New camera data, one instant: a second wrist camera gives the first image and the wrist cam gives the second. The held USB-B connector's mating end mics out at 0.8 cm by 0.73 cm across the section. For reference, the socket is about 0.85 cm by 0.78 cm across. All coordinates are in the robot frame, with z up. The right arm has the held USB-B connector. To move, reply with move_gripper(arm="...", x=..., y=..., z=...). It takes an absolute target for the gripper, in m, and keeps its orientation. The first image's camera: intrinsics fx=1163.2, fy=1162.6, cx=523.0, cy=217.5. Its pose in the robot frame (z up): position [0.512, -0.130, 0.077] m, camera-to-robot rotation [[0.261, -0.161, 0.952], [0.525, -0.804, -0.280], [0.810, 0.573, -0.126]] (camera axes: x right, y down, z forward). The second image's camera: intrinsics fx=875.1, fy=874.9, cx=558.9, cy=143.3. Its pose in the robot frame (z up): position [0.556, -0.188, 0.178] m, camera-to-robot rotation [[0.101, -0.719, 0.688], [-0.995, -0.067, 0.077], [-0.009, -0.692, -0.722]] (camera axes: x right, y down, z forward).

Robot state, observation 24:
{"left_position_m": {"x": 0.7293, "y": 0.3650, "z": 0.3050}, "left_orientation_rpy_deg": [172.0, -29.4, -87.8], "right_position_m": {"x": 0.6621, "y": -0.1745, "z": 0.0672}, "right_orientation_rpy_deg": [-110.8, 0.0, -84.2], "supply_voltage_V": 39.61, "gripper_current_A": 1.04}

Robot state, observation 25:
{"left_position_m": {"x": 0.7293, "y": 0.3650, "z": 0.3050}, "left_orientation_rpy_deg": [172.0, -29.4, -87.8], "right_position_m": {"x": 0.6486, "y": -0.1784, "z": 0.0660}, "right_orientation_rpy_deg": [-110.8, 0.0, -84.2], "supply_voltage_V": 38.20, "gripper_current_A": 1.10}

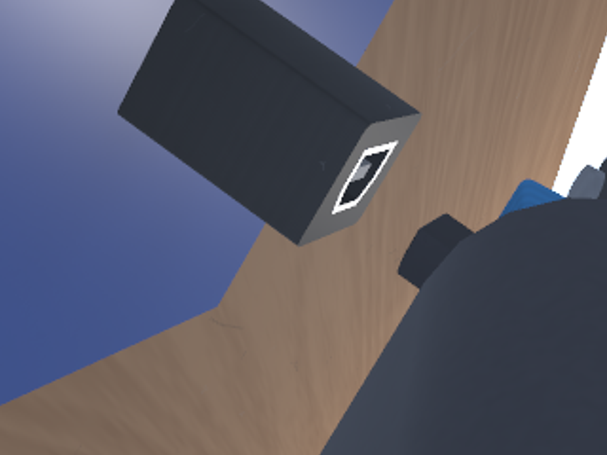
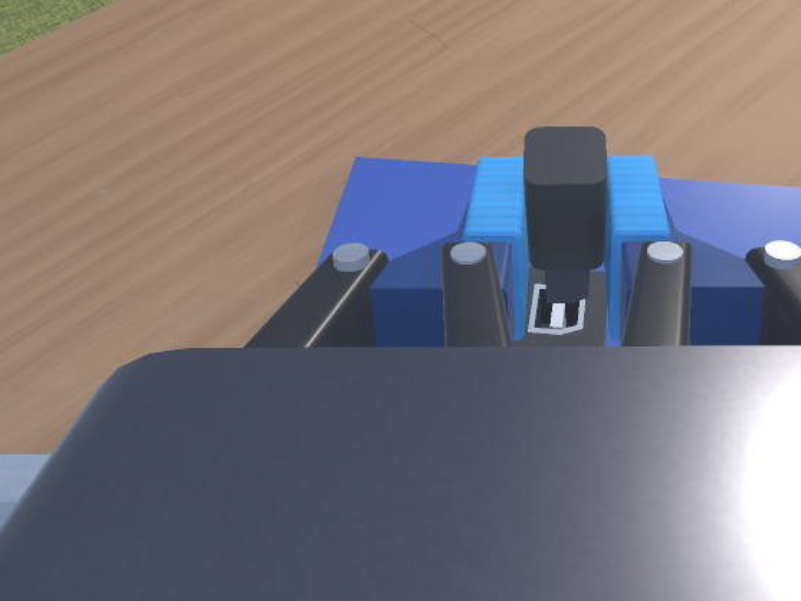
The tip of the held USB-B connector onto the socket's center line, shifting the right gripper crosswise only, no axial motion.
move_gripper(arm="right", x=0.6503, y=-0.1764, z=0.0660)
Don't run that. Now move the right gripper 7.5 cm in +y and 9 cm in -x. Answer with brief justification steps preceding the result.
Now at {"x": 0.6486, "y": -0.1784, "z": 0.0660}
Move by {"x": -0.0900, "y": 0.0750, "z": 0.0000}
x: 0.6486 - 0.0900 = 0.5586
y: -0.1784 + 0.0750 = -0.1034
z: 0.0660 + 0.0000 = 0.0660
Final answer: move_gripper(arm="right", x=0.5586, y=-0.1034, z=0.0660)
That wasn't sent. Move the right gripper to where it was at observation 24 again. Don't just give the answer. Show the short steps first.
Now at {"x": 0.6486, "y": -0.1784, "z": 0.0660}
Move by {"x": 0.0135, "y": 0.0039, "z": 0.0012}
x: 0.6486 + 0.0135 = 0.6621
y: -0.1784 + 0.0039 = -0.1745
z: 0.0660 + 0.0012 = 0.0672
Final answer: move_gripper(arm="right", x=0.6621, y=-0.1745, z=0.0672)
